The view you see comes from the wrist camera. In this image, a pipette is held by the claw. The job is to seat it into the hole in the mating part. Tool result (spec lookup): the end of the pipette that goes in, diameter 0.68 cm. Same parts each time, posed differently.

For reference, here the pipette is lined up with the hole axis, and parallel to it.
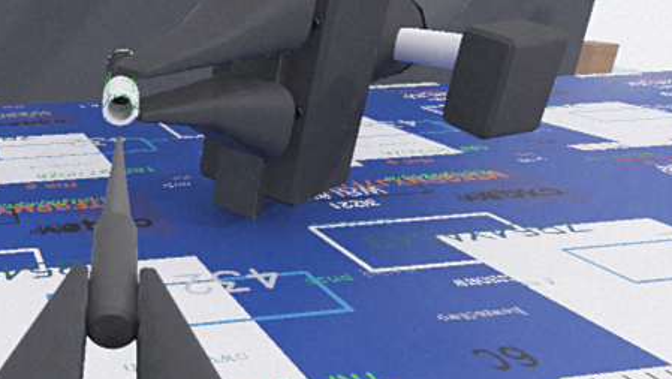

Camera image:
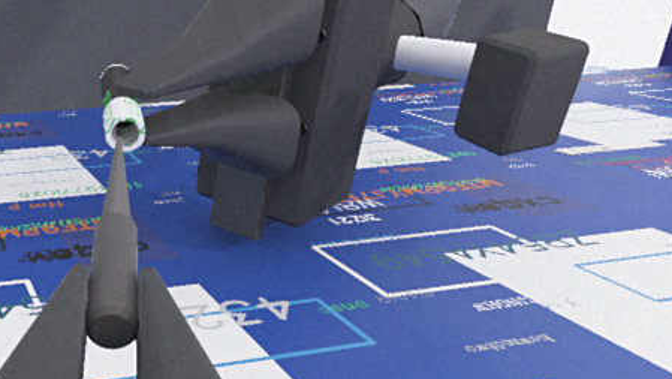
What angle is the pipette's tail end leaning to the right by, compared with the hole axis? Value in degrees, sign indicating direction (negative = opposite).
-3
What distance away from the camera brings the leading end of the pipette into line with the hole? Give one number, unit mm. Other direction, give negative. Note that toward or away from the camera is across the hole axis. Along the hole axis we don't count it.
0.6
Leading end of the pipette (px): (119, 138)

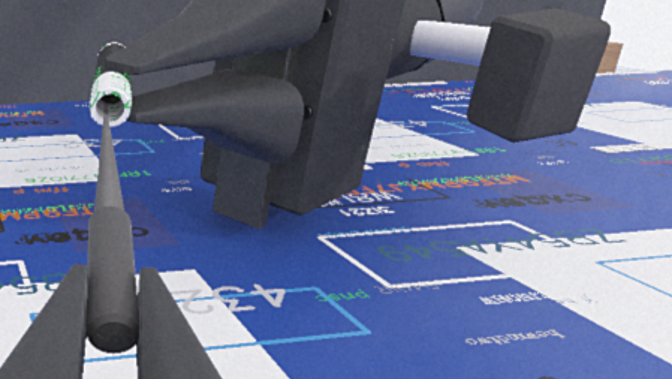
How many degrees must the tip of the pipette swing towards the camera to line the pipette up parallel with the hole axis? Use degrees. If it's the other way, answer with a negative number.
-4
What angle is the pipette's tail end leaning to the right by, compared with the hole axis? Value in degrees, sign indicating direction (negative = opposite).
3
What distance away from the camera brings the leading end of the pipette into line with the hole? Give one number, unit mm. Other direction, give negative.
-1.4
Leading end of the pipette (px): (105, 117)

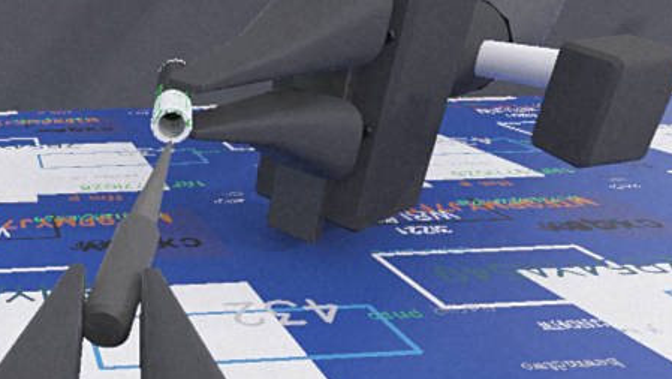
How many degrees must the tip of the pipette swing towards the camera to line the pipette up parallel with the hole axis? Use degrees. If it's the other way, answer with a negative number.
0
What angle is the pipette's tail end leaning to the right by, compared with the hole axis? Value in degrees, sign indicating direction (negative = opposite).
-6
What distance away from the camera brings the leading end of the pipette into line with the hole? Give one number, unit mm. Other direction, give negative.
-0.6
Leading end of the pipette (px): (170, 142)
